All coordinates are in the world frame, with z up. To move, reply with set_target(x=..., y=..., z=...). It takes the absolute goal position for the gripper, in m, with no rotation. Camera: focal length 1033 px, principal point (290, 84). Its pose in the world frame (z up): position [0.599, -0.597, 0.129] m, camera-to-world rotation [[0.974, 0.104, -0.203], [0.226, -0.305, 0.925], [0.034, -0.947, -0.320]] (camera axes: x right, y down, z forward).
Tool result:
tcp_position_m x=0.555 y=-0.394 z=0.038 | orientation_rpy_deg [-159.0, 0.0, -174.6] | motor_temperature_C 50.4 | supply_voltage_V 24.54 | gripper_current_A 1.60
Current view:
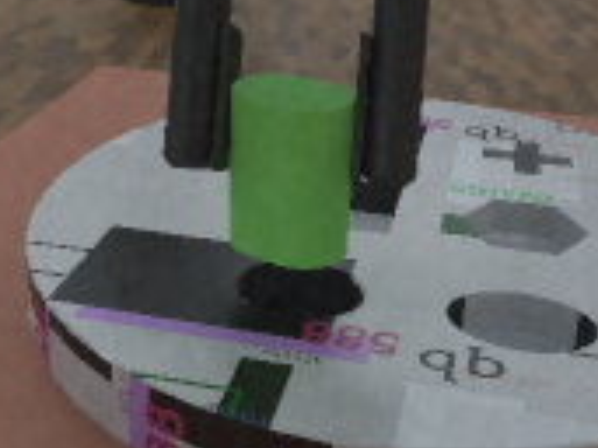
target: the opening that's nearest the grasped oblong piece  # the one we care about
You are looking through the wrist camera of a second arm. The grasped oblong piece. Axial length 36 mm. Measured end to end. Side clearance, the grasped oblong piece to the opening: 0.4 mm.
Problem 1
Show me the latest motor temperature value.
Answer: 50.4 C
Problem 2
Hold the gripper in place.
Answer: set_target(x=0.555, y=-0.394, z=0.038)
